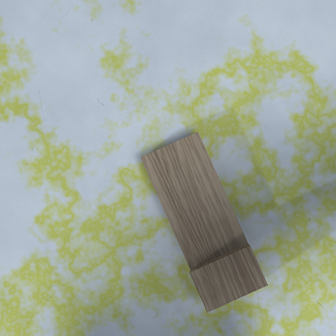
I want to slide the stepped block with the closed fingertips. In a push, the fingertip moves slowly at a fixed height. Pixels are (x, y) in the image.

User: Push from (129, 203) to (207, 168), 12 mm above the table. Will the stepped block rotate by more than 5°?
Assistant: Yes
